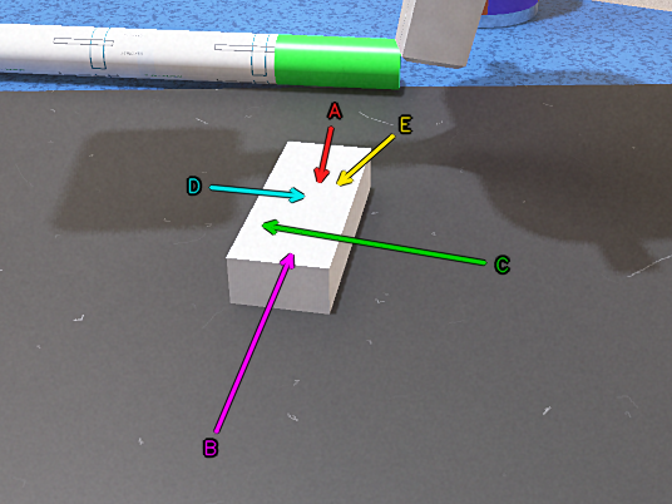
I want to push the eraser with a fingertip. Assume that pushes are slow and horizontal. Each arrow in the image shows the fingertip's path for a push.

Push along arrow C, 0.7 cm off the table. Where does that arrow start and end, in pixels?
From (484, 262) to (265, 225)

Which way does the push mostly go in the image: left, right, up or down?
left

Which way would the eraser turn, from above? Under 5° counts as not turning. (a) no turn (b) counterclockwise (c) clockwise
c
